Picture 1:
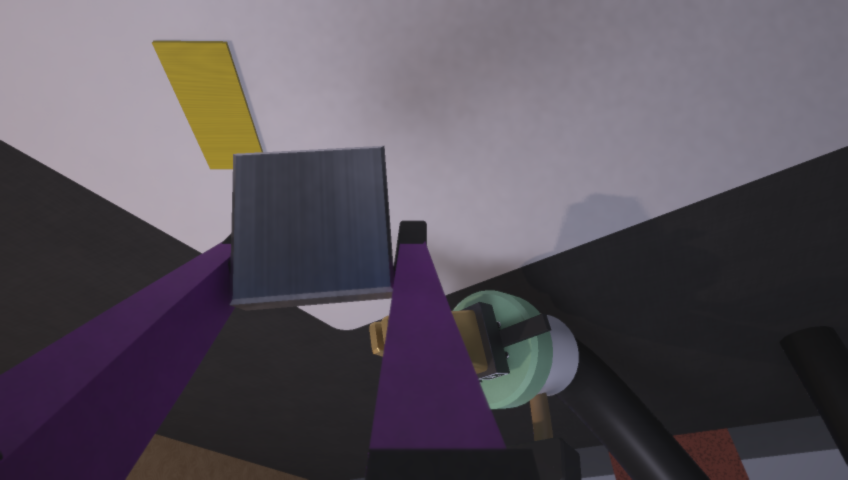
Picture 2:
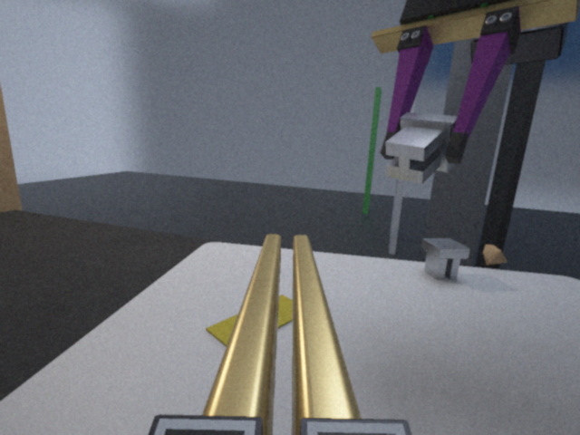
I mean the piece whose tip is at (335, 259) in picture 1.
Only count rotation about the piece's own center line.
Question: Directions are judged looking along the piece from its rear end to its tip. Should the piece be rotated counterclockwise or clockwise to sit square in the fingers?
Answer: clockwise
